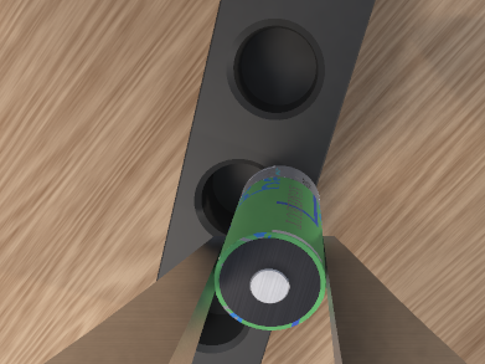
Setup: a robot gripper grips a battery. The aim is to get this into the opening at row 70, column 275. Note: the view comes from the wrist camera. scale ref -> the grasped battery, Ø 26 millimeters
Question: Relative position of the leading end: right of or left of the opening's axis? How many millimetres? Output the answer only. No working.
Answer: right, 1.2 mm
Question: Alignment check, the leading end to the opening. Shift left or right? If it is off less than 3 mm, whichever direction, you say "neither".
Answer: neither
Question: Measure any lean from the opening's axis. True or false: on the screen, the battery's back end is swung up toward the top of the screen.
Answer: False
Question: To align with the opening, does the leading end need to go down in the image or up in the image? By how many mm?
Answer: up, 42.1 mm
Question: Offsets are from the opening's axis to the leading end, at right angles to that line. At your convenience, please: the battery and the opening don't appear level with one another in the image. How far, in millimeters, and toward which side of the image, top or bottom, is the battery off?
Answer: Toward the bottom, 42.1 mm
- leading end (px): (280, 202)
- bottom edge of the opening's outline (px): (276, 113)
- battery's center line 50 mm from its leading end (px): (269, 284)
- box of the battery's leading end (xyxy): [241, 165, 319, 238]
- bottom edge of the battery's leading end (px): (281, 238)
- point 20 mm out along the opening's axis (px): (271, 74)
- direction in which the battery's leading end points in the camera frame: [0.01, -0.34, 0.94]
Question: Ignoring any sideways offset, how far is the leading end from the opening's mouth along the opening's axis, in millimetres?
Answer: Can't tell exactly when looking along the axis: roughly 0 to 6 mm. A look from the side would settle it.
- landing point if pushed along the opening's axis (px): (280, 199)
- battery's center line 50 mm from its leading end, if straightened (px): (271, 272)
